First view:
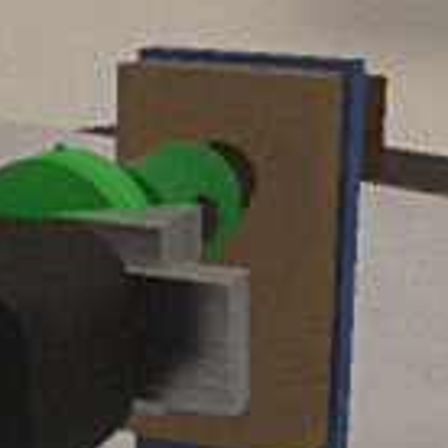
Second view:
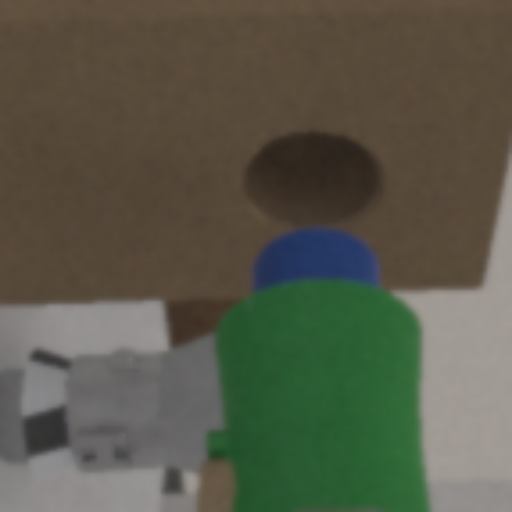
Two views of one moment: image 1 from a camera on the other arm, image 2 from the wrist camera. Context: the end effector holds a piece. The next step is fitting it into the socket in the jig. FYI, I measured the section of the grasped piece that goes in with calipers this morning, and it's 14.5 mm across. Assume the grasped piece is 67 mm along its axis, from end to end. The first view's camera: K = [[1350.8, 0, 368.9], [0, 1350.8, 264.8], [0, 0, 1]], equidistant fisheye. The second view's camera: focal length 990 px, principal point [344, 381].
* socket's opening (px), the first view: [219, 181]
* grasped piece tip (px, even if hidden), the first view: [207, 190]
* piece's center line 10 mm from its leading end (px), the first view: [187, 198]
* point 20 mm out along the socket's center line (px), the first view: [179, 197]
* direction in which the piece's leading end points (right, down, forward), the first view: [0.28, -0.21, 0.94]
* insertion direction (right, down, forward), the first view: [0.28, -0.21, 0.94]
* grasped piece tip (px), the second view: [315, 267]
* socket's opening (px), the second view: [311, 186]
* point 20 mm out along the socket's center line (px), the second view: [317, 323]
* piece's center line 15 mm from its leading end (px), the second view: [320, 377]
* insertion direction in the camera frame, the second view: [-0.05, -0.85, 0.53]
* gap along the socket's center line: 10.7 mm
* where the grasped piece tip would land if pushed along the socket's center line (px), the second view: [312, 197]
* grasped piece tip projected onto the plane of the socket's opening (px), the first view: [227, 182]
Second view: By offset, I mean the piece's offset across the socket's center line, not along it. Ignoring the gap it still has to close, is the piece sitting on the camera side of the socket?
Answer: No
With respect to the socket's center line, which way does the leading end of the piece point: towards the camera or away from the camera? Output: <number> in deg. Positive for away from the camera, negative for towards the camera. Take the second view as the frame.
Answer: 0
